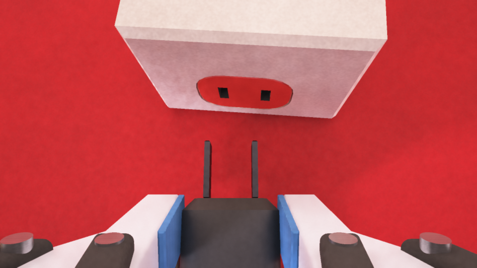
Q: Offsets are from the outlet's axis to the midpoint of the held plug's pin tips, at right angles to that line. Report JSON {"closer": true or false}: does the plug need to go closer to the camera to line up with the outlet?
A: {"closer": false}
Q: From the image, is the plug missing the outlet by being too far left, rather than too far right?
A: Yes
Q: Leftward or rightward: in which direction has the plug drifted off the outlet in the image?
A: Leftward
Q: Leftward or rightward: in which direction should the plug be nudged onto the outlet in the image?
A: Rightward
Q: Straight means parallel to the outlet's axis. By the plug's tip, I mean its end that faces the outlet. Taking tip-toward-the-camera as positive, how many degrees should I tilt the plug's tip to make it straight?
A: -2 degrees
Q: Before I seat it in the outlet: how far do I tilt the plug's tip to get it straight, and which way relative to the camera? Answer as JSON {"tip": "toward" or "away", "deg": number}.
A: {"tip": "away", "deg": 2}
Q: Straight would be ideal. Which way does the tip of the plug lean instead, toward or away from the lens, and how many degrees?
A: Toward the lens, 2°
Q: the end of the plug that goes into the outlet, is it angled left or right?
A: left
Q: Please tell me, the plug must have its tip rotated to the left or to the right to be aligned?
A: To the right.
